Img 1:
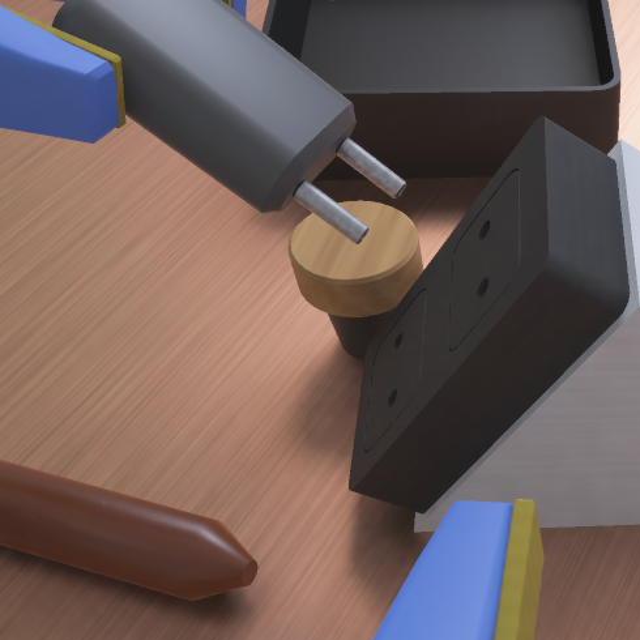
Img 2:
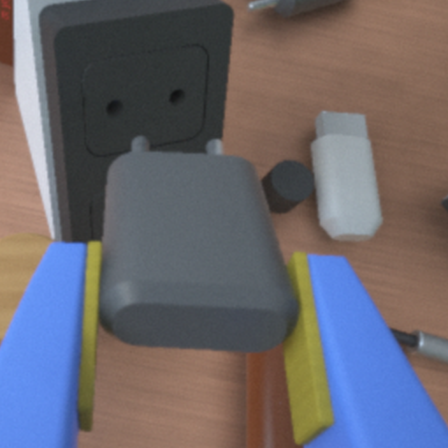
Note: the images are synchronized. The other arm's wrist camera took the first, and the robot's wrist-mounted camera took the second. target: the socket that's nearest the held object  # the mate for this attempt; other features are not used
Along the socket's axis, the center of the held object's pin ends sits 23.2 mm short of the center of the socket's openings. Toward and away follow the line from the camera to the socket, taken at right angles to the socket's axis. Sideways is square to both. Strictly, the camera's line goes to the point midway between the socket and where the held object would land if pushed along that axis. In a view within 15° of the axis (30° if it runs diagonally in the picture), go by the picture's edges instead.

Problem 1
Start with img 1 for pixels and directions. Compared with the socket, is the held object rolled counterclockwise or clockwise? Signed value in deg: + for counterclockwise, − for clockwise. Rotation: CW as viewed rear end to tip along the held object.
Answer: -4
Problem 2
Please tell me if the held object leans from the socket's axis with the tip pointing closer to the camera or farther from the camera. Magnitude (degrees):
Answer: Closer, 16 degrees
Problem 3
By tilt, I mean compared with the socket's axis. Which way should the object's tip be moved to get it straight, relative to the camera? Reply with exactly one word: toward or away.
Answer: away
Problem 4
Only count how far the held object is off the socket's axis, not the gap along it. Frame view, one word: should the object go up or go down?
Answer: up
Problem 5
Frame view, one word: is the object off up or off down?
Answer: down
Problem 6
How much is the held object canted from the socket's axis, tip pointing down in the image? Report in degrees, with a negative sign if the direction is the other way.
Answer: 11
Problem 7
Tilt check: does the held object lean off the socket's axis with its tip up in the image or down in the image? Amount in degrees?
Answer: Down, 11 degrees
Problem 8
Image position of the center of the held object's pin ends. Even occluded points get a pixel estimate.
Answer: (383, 213)
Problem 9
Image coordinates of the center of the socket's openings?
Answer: (483, 259)
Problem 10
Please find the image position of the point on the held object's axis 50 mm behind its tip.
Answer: (162, 46)
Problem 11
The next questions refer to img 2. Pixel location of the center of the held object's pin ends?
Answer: (177, 144)
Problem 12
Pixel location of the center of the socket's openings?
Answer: (146, 102)
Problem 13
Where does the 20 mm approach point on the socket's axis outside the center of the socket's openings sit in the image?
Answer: (173, 135)
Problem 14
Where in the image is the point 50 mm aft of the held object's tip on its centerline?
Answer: (192, 278)
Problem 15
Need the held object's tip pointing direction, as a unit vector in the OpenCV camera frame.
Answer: [0.06, -0.61, 0.79]
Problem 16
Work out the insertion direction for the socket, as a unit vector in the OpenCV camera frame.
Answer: [-0.27, -0.57, 0.78]
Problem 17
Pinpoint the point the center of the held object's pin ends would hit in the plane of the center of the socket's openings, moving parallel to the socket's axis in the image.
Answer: (146, 106)
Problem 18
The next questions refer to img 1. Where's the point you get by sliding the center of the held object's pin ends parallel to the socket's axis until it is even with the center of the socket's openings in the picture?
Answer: (480, 262)
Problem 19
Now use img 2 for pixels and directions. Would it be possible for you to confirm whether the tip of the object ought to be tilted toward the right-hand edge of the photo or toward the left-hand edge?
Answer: It ought to be tilted toward the left-hand edge.
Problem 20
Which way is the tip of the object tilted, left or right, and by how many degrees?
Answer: Right, 16 degrees
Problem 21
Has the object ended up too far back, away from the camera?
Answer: Yes
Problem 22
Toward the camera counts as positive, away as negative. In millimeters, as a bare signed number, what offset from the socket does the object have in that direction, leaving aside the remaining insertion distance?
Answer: -0.8
